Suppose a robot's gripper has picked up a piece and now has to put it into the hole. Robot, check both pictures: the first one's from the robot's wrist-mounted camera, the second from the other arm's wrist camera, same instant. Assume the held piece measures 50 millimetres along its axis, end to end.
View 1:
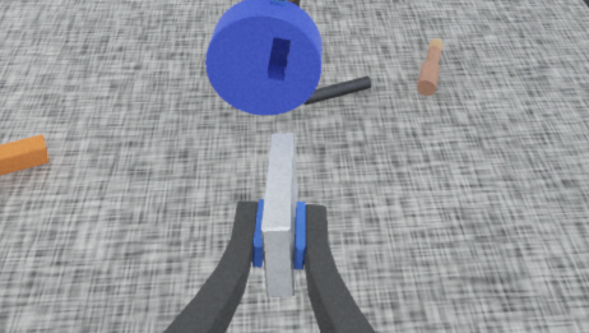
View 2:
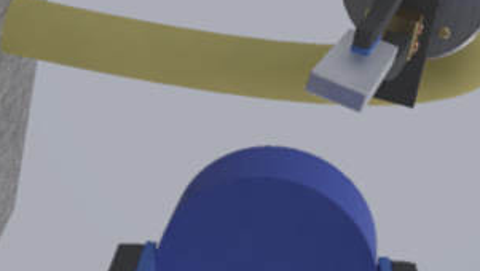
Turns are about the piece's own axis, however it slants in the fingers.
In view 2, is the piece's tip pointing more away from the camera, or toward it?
Toward

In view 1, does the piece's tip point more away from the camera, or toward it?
Away

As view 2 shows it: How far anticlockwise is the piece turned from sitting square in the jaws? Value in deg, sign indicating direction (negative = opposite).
-7

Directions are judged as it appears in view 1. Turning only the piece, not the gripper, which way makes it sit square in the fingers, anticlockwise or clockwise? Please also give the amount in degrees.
7 degrees clockwise
